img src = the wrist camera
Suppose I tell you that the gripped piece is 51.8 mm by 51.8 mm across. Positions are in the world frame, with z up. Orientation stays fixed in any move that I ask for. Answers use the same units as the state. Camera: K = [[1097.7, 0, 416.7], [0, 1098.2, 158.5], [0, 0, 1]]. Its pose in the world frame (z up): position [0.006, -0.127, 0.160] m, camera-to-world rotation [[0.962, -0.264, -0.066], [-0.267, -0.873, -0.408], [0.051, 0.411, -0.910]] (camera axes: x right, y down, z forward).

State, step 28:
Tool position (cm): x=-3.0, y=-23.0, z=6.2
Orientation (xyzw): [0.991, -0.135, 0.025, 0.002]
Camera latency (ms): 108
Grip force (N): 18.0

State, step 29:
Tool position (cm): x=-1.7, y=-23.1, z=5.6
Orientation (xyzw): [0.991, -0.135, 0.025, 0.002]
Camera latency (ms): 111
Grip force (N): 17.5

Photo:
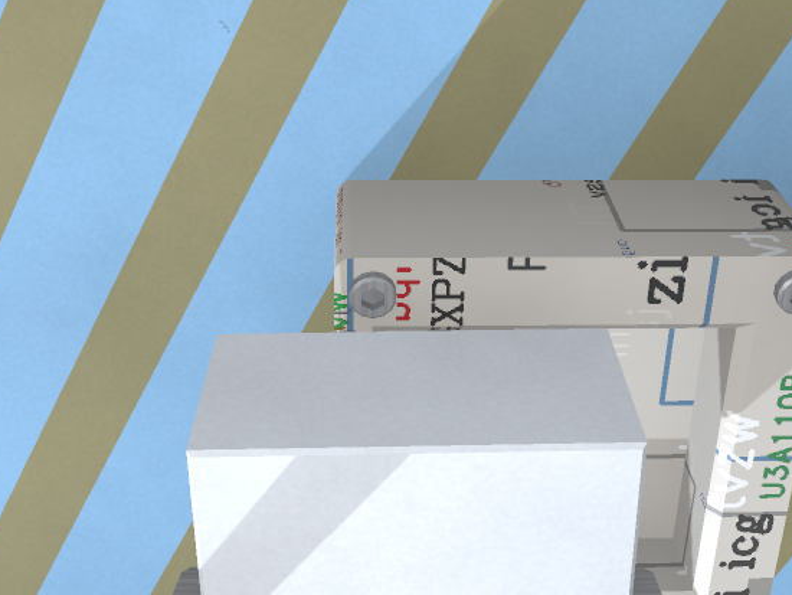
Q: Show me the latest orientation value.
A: [0.991, -0.135, 0.025, 0.002]

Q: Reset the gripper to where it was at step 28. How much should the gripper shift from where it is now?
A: x=-1.3, y=0.1, z=0.6

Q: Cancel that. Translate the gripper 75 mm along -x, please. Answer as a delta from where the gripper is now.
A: x=-7.5, y=0.0, z=0.0

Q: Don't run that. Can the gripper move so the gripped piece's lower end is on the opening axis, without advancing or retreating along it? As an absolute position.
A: x=0.2, y=-24.6, z=5.6
